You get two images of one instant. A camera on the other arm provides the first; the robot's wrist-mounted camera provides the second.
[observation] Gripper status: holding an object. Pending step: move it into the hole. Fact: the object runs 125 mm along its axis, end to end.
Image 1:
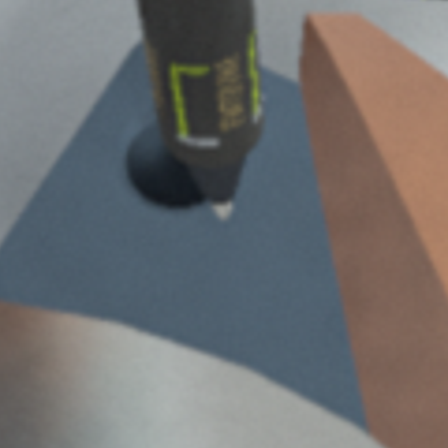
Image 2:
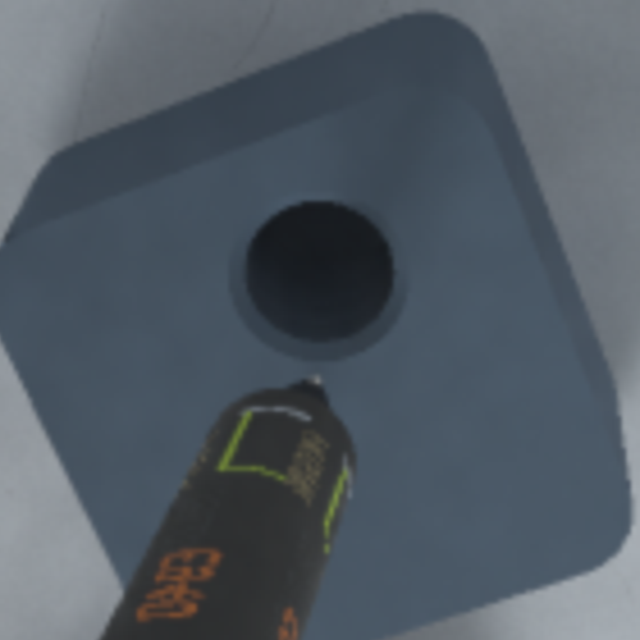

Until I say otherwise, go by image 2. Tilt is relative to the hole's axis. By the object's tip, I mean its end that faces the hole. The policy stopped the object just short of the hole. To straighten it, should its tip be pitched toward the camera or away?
Its tip should be pitched toward the camera.
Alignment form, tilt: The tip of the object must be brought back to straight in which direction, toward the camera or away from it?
The tip must be brought back 5° toward the camera.
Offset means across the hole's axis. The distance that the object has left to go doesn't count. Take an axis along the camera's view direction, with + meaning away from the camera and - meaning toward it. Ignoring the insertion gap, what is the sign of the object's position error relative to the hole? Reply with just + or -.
+
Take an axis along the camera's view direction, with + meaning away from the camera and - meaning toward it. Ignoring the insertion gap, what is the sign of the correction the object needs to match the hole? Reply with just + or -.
-
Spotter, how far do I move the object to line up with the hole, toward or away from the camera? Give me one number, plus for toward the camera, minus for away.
+12.4 mm
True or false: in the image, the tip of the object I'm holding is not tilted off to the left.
True
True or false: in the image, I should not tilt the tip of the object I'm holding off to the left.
False
